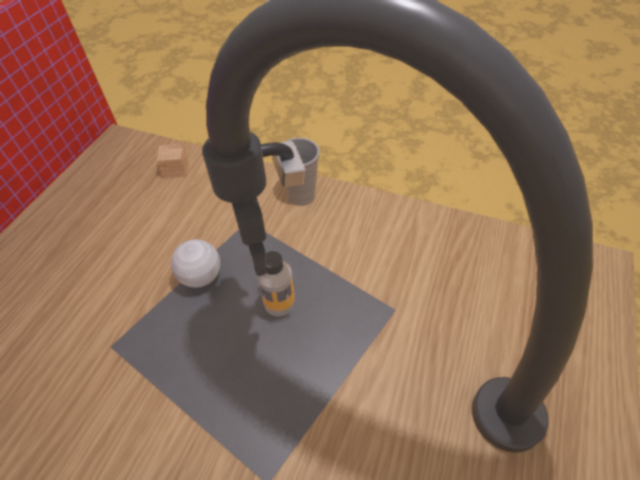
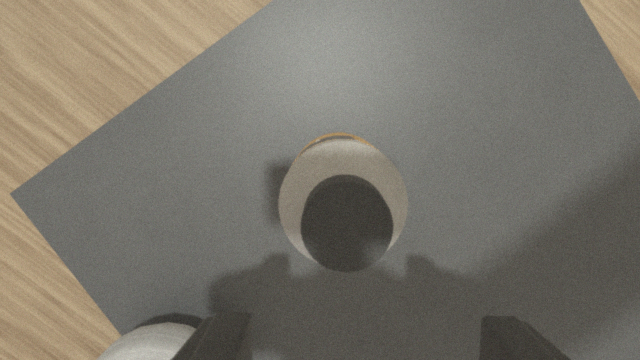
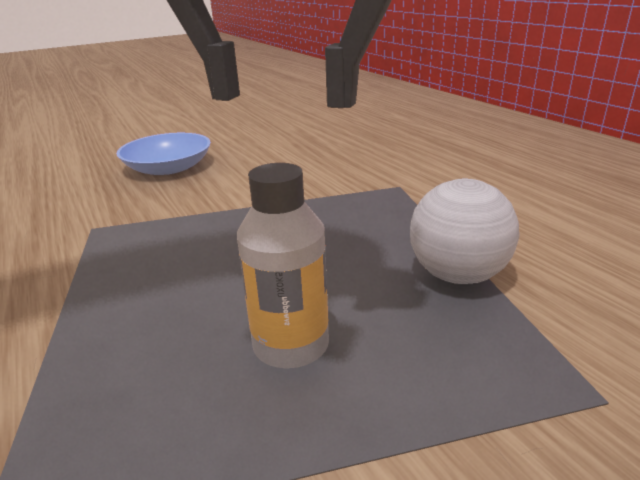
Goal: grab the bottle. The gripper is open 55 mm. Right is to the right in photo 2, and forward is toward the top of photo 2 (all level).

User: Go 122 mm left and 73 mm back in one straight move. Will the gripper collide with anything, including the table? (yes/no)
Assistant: no
